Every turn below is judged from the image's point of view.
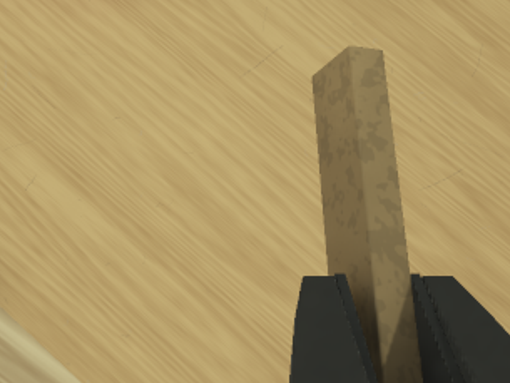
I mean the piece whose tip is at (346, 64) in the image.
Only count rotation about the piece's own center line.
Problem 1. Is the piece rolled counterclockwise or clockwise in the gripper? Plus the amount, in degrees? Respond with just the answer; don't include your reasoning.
17.7° clockwise

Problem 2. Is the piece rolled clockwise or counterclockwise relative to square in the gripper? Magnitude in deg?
17.7° clockwise
